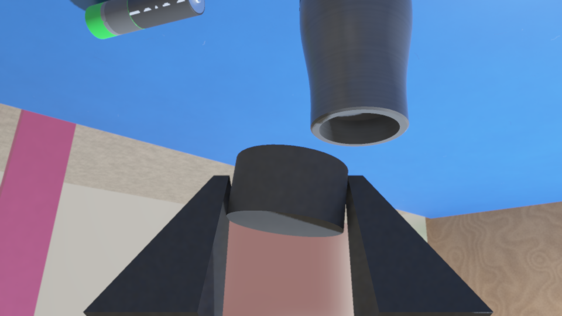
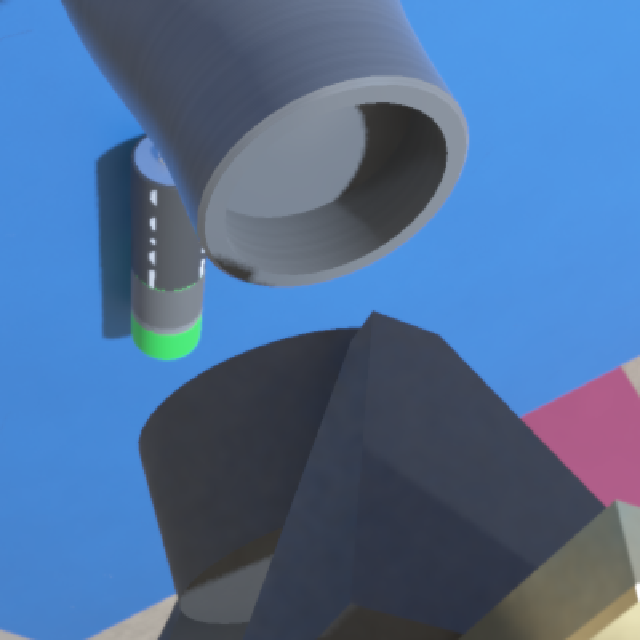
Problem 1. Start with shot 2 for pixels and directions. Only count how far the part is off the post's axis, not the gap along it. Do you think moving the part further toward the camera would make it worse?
No
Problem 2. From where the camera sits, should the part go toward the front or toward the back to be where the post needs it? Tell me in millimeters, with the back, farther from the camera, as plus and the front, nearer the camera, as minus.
-16 mm
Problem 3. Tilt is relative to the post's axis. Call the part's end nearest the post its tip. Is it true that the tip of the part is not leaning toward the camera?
No
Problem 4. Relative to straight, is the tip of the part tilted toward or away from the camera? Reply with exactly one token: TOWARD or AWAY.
TOWARD
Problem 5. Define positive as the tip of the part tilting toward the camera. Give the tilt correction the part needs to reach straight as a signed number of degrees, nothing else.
-3
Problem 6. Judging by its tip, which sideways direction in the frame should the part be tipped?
Left
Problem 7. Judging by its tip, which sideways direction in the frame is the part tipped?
Right
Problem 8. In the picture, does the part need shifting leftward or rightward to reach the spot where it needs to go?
It needs shifting rightward.
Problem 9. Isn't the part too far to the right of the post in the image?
No
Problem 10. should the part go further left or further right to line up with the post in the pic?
further right
